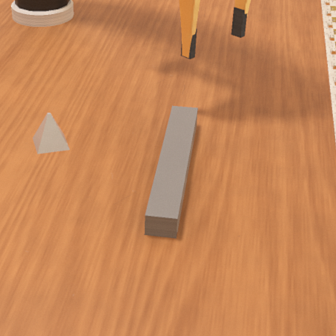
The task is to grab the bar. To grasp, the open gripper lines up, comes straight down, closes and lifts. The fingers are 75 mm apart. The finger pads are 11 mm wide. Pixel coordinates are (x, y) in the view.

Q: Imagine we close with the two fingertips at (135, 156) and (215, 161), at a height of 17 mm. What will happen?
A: It's held firmly, and lifts cleanly.
